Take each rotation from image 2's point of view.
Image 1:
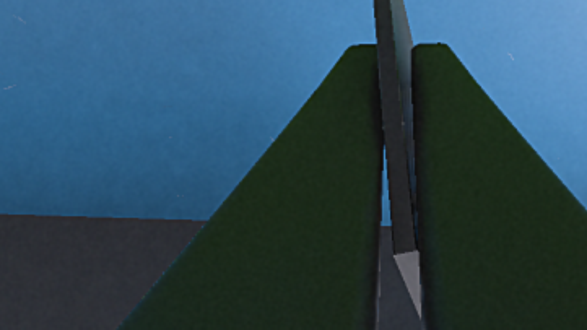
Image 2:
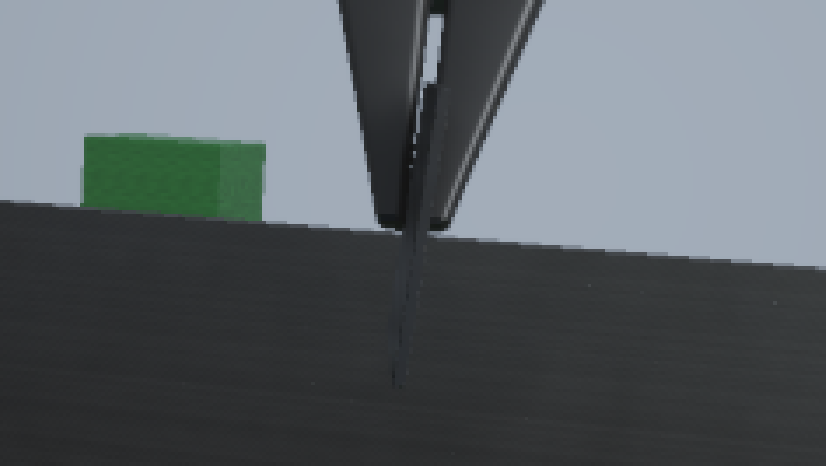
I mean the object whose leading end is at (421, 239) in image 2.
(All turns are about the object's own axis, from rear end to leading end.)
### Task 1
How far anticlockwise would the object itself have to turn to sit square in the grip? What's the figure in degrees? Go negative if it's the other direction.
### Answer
5.1
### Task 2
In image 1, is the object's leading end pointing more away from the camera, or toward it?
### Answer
Away
